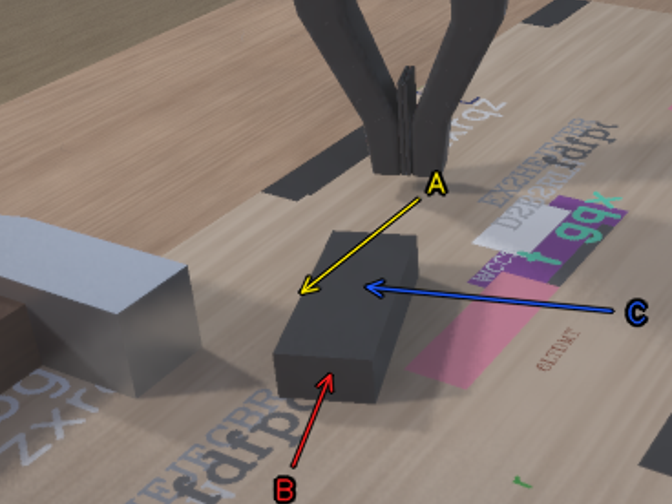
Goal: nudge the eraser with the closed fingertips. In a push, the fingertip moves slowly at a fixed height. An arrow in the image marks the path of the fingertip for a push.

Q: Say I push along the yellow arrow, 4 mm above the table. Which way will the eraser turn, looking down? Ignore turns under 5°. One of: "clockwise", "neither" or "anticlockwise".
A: anticlockwise
